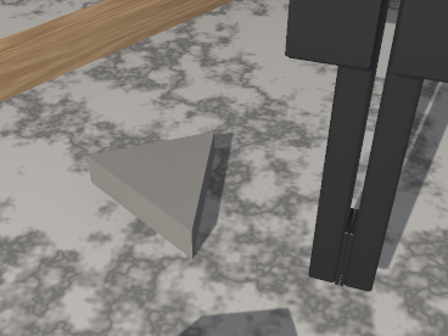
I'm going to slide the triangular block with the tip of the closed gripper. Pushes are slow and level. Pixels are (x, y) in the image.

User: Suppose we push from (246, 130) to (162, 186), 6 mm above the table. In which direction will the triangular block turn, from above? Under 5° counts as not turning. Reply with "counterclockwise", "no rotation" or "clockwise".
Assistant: counterclockwise
